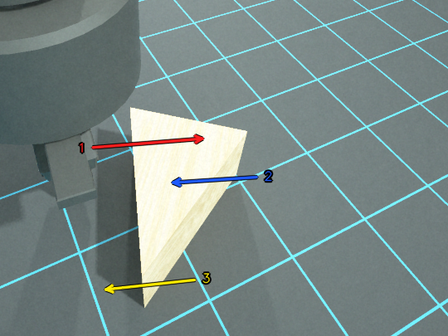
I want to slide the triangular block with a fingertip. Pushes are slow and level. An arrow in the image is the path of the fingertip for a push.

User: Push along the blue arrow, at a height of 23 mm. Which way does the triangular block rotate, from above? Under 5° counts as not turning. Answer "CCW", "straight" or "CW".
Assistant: CCW
